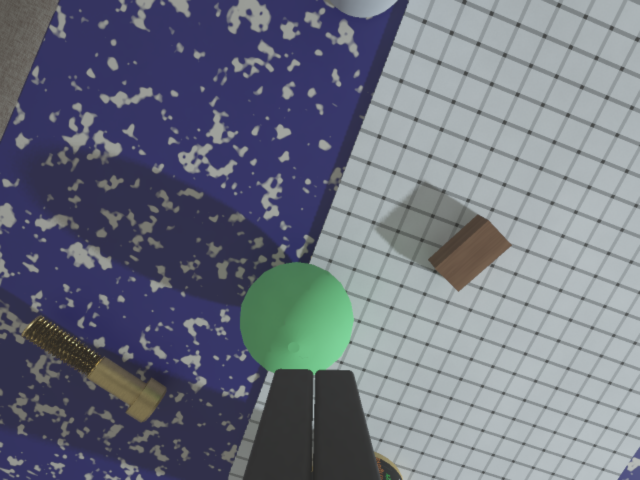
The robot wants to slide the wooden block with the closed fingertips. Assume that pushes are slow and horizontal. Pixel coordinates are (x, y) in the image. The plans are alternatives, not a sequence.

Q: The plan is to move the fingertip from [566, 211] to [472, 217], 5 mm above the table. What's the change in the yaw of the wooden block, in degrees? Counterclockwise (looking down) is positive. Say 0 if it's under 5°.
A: 34

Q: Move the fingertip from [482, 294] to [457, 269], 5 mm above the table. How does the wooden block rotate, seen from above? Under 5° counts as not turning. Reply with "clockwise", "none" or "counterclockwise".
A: clockwise

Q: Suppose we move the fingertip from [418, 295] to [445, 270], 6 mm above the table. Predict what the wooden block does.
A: It slides along with almost no turn.

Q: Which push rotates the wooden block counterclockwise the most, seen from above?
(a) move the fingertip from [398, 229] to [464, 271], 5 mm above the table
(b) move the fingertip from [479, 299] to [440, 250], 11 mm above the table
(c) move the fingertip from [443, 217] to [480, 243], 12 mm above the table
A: (a)

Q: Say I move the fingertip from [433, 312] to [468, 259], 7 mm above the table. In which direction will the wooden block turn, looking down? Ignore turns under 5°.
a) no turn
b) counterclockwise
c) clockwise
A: b

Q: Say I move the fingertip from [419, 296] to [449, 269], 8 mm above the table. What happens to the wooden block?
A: It slides along with almost no turn.

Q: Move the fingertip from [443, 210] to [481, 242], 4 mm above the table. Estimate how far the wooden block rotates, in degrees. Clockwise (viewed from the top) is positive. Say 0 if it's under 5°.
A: 47

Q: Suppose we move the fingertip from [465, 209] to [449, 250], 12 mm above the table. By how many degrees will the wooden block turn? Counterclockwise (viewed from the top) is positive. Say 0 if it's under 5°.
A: 13

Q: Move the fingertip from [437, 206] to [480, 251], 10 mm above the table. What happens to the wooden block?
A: It slides, and turns clockwise by about 45° (seen from above).

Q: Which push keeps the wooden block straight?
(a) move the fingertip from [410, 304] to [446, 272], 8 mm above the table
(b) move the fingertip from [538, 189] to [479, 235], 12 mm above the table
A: (a)
